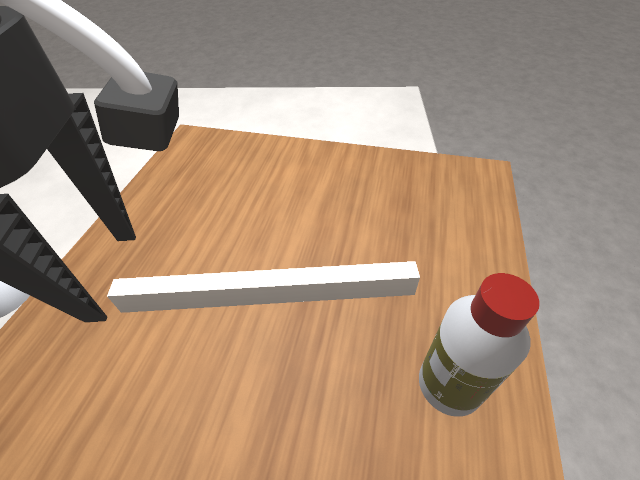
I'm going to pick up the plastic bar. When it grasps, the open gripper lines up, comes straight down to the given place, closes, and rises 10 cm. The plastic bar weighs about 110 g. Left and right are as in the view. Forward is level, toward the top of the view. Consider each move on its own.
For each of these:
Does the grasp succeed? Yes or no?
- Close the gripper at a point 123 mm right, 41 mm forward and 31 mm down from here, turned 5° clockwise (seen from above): No
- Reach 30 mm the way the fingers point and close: Yes
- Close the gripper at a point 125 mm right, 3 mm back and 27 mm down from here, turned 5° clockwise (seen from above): Yes
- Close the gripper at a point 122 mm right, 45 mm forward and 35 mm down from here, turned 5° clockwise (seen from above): No
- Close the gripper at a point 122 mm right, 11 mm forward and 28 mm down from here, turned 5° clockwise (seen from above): Yes
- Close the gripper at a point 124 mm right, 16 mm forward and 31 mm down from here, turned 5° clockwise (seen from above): Yes
